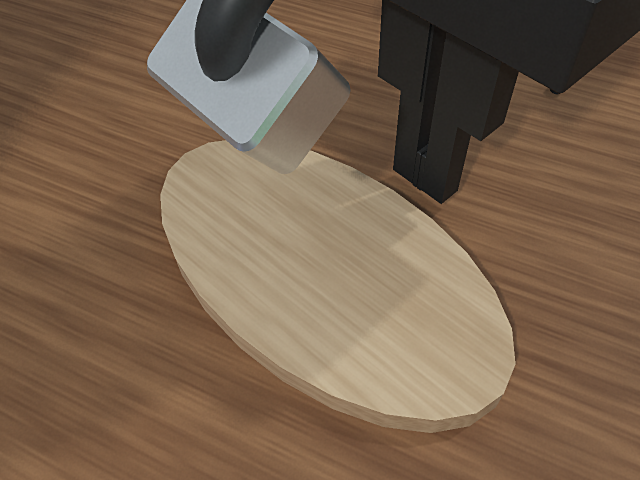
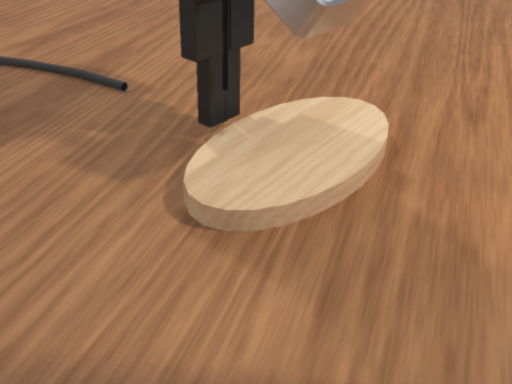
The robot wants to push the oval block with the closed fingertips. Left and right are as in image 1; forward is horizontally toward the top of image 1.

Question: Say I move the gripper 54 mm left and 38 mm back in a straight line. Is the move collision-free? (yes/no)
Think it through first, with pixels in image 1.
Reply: Path of the gripper's tip: (424, 181) to (298, 256)
Height above the table: 8 mm to 8 mm
After 12 mm, a finger hits the oval block at (394, 199).
Answer: no
